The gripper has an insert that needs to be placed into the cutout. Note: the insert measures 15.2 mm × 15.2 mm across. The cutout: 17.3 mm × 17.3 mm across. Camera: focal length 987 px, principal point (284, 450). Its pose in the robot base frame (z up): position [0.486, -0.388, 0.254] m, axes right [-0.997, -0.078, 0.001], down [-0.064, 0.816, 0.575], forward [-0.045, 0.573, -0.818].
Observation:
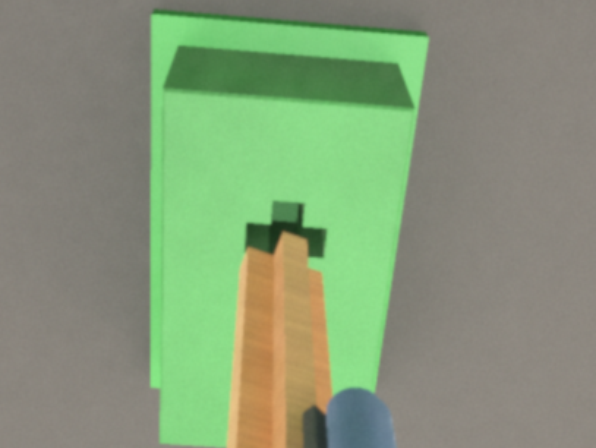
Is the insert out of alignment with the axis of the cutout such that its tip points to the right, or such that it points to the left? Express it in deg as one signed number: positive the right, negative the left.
-0.3
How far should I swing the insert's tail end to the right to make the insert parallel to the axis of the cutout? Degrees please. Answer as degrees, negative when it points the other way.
-0.3
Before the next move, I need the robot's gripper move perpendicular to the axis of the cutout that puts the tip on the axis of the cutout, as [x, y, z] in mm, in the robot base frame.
[-1.1, 3.1, 0.0]
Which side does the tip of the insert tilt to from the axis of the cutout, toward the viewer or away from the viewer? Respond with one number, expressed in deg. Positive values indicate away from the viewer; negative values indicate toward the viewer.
-0.2
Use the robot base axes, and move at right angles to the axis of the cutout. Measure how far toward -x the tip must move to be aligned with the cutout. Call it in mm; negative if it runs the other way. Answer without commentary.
1.1
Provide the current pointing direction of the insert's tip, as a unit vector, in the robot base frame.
[0.00, 0.00, -1.00]
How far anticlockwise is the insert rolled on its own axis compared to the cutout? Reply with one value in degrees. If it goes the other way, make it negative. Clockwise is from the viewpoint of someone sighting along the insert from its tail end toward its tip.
-15.9
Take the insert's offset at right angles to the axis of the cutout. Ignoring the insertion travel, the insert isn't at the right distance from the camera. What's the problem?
It's too close to the camera.
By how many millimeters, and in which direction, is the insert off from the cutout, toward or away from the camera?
3.2 mm toward the camera
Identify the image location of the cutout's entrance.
(285, 240)
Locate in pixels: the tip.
(281, 269)
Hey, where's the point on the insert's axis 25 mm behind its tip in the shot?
(281, 331)
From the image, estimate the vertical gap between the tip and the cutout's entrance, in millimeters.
21.6
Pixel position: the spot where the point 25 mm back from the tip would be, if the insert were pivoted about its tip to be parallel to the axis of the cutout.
(280, 330)
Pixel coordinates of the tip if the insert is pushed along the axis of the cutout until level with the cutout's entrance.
(281, 226)
